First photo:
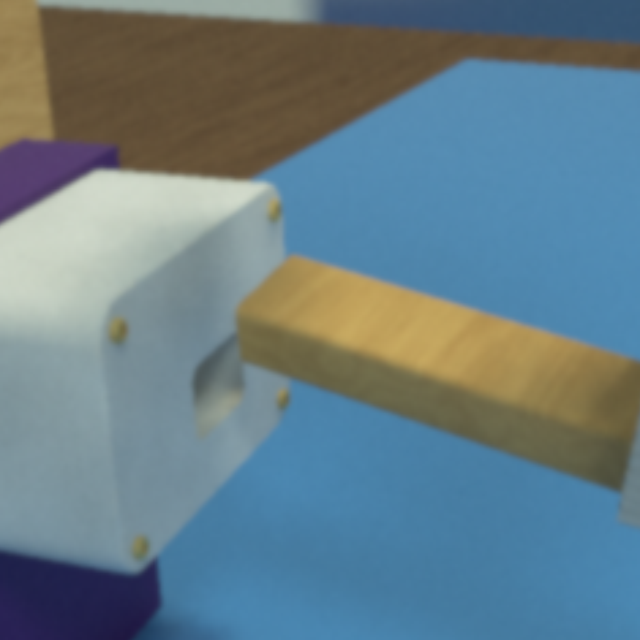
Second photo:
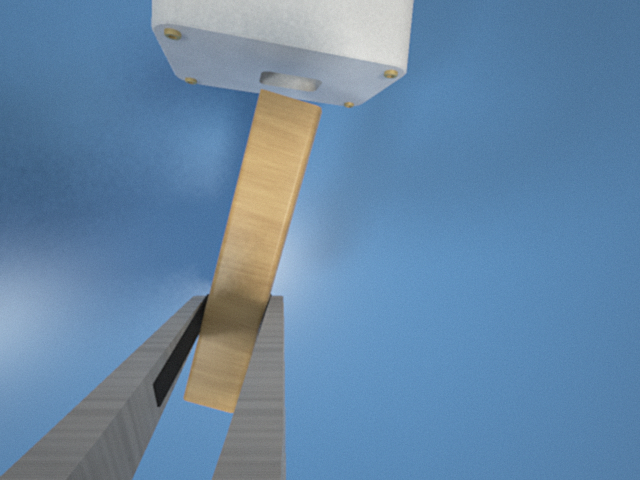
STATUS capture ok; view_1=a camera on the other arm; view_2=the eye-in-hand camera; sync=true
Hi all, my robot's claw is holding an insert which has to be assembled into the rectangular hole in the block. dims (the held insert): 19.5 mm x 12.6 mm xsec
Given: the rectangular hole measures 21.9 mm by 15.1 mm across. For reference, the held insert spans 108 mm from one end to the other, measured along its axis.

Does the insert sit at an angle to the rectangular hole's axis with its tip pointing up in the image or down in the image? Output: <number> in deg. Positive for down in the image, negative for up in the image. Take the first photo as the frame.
-10

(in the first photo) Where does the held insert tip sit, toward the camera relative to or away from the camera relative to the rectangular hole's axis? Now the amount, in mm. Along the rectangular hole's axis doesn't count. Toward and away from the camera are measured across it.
8 mm toward

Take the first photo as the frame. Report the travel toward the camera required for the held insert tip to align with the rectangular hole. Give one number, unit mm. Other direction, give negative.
-8

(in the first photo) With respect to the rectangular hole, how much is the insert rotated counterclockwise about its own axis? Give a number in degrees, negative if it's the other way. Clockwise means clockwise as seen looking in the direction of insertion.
+14

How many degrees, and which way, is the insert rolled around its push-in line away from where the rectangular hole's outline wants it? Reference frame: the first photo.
14° counterclockwise.

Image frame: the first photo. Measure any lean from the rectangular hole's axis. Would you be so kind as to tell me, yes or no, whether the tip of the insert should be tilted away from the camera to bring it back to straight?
No
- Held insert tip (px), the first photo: (268, 308)
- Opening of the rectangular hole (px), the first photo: (219, 384)
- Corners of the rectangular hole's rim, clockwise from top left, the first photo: (191, 370), (241, 326), (245, 397), (197, 445)
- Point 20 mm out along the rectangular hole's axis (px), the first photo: (319, 398)
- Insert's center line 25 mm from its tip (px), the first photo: (390, 347)
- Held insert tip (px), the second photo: (292, 102)
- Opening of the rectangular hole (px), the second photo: (290, 82)
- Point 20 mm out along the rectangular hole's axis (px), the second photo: (286, 137)
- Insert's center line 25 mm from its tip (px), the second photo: (272, 177)
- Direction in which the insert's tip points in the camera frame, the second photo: [0.28, -0.95, -0.16]
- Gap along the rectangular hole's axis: 11 mm
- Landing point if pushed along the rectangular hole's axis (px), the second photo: (295, 65)
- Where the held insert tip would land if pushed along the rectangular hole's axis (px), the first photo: (210, 301)

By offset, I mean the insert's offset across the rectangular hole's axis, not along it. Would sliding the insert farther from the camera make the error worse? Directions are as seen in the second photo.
No
